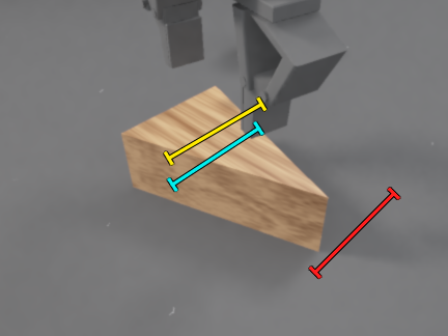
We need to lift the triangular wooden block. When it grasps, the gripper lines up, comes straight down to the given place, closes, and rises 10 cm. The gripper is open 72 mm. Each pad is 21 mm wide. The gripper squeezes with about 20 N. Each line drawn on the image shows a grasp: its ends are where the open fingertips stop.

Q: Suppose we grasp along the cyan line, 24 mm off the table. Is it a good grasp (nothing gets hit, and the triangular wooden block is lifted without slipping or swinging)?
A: Yes.
